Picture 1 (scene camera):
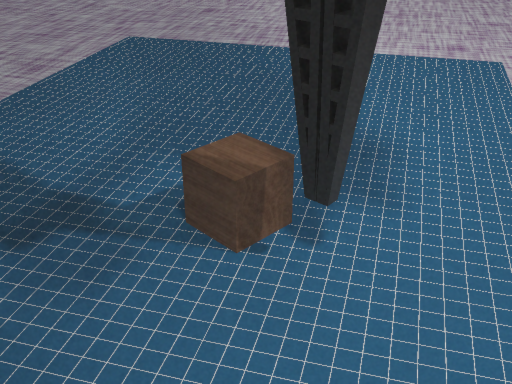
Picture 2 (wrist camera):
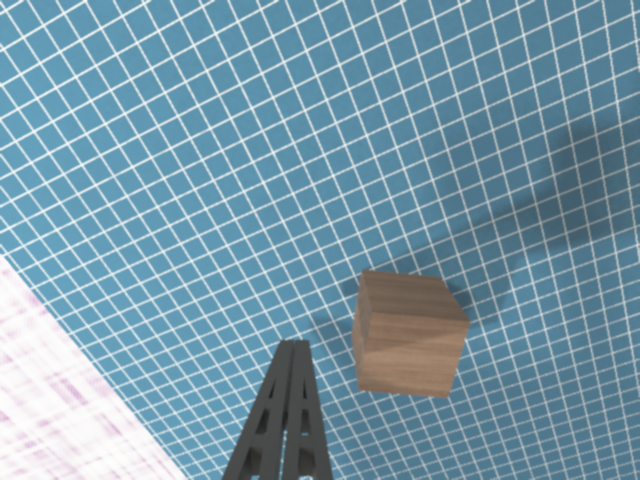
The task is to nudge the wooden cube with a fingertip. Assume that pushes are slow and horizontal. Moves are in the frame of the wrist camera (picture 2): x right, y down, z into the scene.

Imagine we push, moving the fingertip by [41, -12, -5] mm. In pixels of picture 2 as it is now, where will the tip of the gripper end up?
[418, 315]

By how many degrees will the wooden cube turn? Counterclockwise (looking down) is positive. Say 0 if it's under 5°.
-42

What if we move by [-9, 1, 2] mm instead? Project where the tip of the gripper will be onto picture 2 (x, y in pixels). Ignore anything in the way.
[270, 347]
